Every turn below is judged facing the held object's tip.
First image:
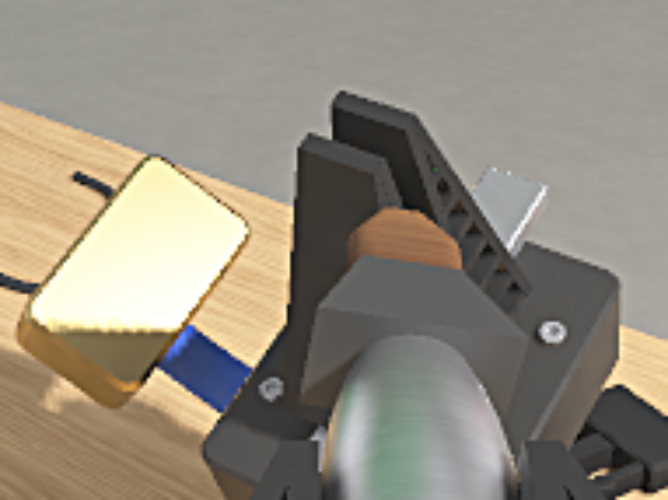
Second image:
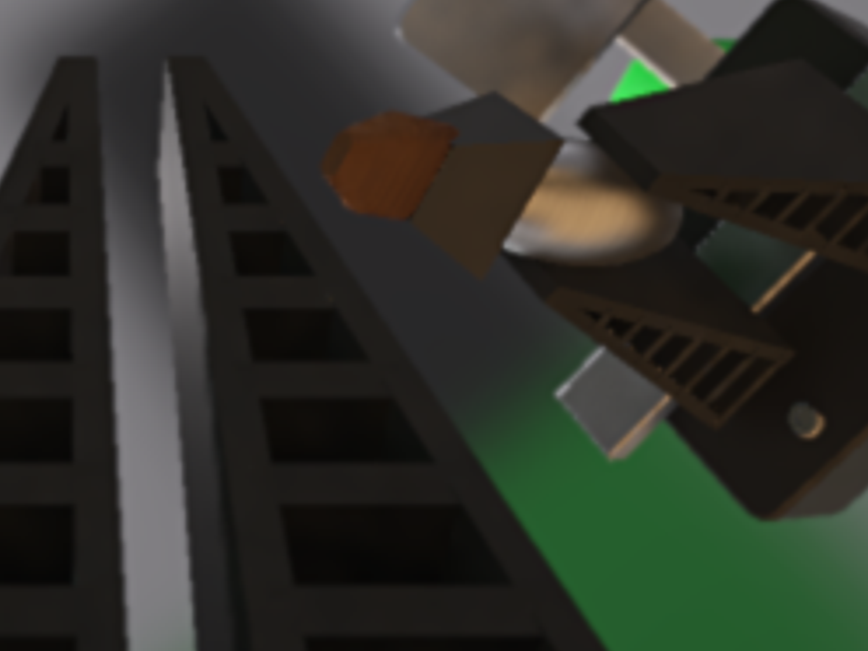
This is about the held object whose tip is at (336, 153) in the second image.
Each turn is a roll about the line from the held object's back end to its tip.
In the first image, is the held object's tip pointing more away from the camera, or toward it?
Away
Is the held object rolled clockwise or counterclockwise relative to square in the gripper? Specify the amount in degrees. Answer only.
Counterclockwise, 10 deg
